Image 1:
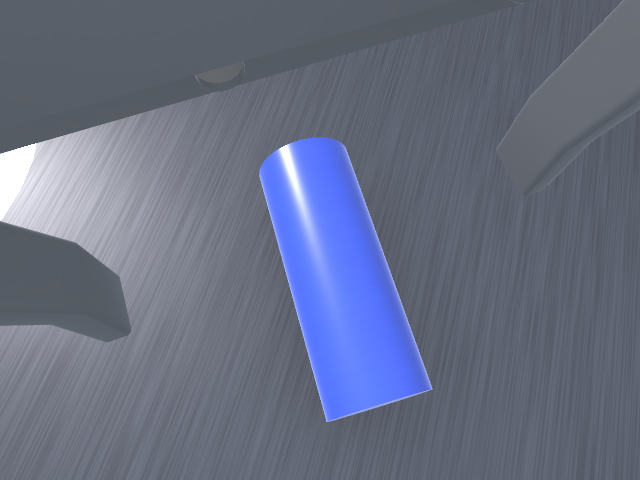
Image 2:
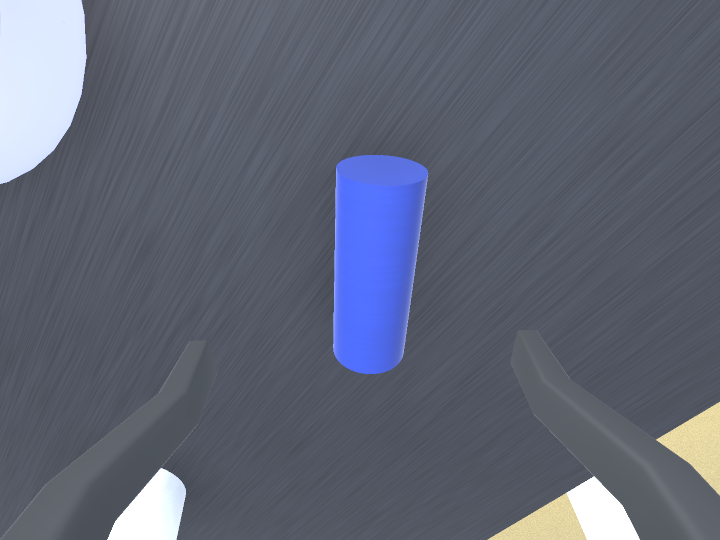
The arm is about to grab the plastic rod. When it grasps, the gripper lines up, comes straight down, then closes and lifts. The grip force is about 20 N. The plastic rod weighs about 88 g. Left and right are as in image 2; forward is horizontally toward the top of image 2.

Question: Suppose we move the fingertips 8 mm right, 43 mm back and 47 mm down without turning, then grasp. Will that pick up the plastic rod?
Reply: Yes.

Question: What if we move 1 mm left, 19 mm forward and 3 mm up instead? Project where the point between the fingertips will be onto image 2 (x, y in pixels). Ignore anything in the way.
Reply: [361, 317]

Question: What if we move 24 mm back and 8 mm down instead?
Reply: [362, 381]

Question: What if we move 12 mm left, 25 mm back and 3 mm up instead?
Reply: [332, 407]

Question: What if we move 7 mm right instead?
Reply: [382, 352]

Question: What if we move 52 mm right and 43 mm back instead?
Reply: [487, 427]

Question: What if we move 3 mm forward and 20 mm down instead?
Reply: [362, 311]
